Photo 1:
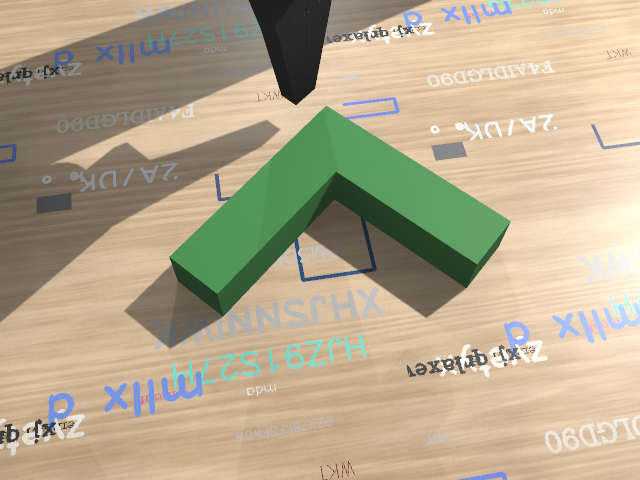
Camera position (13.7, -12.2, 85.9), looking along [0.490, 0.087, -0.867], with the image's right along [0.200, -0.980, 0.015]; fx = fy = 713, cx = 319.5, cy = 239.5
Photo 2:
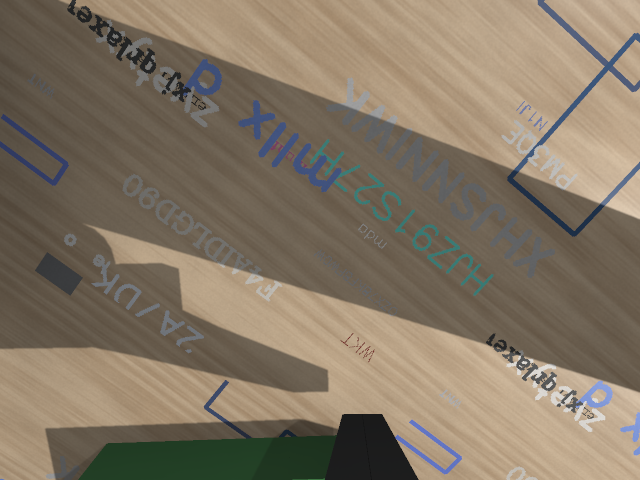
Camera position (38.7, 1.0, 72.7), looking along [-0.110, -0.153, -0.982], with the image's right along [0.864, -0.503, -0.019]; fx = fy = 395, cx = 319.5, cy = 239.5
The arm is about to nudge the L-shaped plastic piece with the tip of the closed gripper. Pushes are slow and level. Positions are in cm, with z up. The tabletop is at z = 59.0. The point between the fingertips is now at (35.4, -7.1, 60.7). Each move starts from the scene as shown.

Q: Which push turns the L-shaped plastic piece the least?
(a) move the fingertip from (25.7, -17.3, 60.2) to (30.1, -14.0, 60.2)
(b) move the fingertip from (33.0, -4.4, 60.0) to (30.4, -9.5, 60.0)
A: (b)
